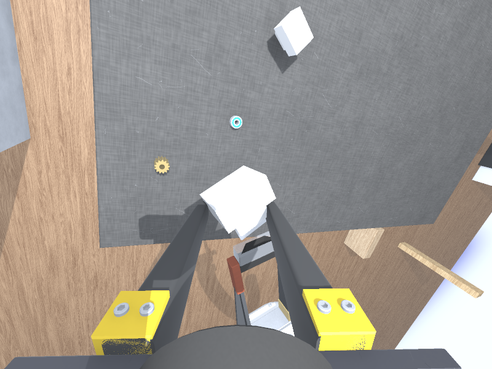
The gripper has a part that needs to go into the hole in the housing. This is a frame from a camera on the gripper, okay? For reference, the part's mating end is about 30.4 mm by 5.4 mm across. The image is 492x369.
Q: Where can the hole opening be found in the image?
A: [257, 242]
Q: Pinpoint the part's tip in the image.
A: [254, 228]
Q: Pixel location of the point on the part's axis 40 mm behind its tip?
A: [234, 192]
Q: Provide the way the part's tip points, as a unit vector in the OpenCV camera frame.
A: [0.39, 0.79, 0.46]
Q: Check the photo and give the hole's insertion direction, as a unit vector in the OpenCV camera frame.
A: [0.01, 0.82, 0.57]
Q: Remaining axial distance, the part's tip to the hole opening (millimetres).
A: 20.3 mm
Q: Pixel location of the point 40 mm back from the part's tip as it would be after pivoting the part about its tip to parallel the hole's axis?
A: [255, 191]
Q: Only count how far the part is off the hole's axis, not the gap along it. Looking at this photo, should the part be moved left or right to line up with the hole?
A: It should be moved right.
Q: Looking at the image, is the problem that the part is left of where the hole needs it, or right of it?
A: It's left of it.
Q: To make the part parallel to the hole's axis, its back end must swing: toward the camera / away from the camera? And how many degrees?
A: toward, 2°
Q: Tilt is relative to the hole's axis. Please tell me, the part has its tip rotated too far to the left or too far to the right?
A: Too far to the right.
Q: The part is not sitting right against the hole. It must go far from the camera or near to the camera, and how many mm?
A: Far from the camera, by 1.8 mm.
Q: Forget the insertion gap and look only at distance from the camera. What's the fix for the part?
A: Move it away from the camera.
